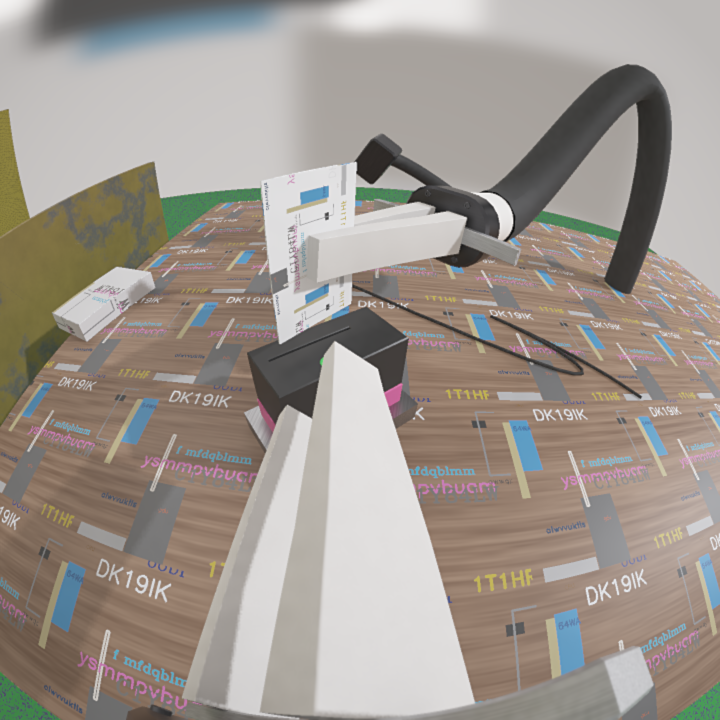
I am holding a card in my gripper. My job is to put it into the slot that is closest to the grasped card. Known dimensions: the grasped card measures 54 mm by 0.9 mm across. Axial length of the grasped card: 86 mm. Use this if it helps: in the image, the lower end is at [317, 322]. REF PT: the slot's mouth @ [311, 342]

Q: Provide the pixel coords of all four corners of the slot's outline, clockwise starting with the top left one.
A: [269, 359], [348, 326], [350, 328], [270, 360]
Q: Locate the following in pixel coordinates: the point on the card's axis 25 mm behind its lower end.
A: [315, 284]
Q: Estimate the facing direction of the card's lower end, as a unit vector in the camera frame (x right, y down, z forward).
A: [-0.04, 0.72, 0.69]
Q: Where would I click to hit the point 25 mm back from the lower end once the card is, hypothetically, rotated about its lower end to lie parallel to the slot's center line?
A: [315, 283]
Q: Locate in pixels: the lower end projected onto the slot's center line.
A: [310, 326]
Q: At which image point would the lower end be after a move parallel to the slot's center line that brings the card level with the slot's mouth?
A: [318, 338]
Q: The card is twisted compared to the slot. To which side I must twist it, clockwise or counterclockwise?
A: Clockwise
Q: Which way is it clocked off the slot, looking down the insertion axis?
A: Counterclockwise
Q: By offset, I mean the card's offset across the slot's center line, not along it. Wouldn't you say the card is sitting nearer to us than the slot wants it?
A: No
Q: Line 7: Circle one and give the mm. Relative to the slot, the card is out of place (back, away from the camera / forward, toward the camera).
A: Back, away from the camera, 4 mm
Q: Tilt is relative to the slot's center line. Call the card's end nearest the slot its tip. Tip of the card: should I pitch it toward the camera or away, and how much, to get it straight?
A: Toward, 3°
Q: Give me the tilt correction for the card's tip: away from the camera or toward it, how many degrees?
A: Toward the camera, 3°
